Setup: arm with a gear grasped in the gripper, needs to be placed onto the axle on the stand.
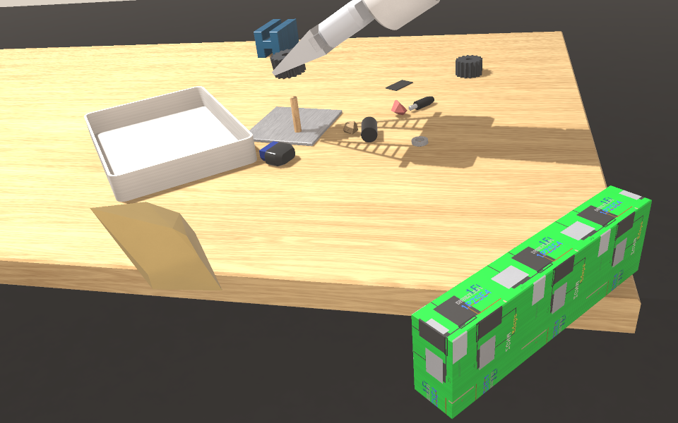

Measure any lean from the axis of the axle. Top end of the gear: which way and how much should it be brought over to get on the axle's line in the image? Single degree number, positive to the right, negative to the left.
6°
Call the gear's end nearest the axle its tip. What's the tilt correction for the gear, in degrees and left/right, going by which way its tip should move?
6° left
